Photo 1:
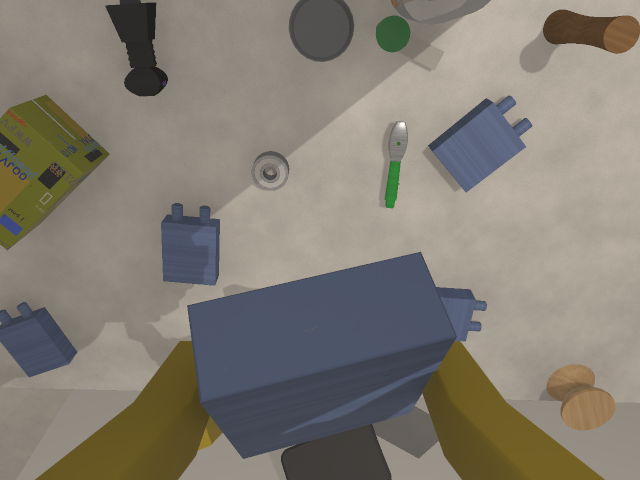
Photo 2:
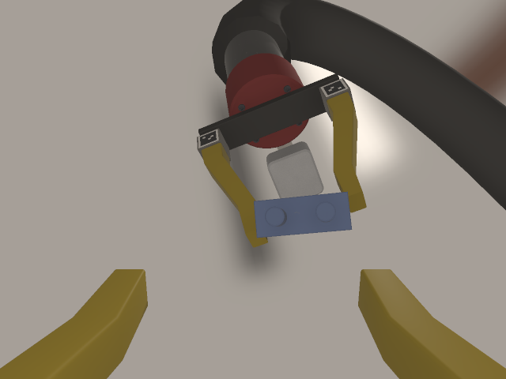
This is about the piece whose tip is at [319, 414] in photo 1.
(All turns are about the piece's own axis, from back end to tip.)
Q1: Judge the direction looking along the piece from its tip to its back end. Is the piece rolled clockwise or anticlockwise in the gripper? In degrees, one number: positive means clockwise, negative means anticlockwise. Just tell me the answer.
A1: 14.6
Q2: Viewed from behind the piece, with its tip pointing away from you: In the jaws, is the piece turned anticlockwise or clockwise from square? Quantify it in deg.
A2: Anticlockwise, 14.6°
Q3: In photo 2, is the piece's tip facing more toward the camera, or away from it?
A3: Toward
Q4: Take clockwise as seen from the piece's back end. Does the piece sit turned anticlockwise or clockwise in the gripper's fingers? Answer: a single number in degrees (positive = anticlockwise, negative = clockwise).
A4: 14.6
